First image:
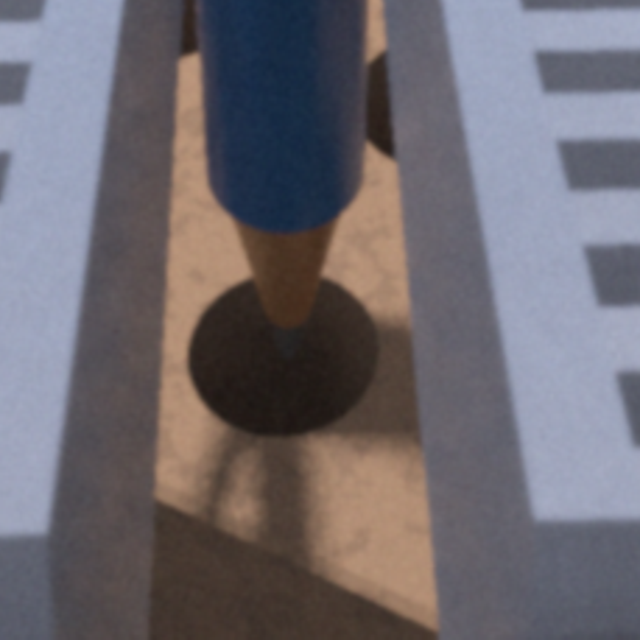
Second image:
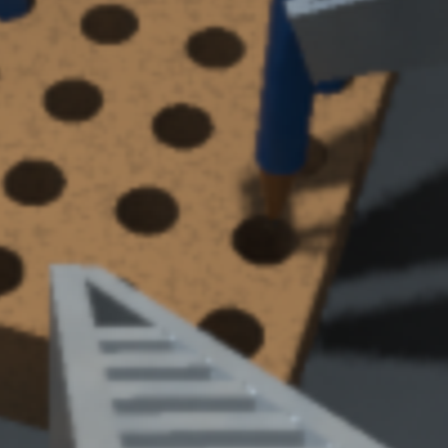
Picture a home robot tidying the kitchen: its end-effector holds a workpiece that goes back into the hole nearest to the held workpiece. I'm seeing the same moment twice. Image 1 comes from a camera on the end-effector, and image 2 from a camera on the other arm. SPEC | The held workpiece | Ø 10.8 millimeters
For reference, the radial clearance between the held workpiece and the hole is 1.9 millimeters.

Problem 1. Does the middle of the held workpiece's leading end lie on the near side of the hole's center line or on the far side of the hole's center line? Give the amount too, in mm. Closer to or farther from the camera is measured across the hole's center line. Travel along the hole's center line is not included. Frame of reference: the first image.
1.5 mm to the near side
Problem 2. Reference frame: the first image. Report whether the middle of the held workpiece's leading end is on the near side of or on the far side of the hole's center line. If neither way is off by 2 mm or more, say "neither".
neither
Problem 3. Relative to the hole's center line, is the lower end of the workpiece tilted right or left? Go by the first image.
left
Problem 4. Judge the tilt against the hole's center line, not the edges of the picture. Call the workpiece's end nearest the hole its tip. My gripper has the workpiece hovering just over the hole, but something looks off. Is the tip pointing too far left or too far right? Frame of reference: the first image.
Too far left.
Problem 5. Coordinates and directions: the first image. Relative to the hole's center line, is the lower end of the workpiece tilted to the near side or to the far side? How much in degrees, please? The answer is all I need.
1 degree to the far side
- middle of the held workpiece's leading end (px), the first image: [288, 351]
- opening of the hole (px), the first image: [283, 351]
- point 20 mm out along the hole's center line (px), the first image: [262, 191]
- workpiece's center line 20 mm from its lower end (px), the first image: [285, 190]
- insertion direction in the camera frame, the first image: [0.05, 0.72, 0.69]
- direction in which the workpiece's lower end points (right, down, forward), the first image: [-0.01, 0.72, 0.69]
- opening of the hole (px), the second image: [264, 240]
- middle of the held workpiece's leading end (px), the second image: [270, 231]
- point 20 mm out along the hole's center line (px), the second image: [272, 179]
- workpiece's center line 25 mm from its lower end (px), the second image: [281, 148]
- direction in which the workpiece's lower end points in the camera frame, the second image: [0.03, 0.60, 0.80]
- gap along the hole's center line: 2.1 mm
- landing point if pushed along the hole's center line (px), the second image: [269, 237]
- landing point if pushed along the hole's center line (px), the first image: [290, 367]
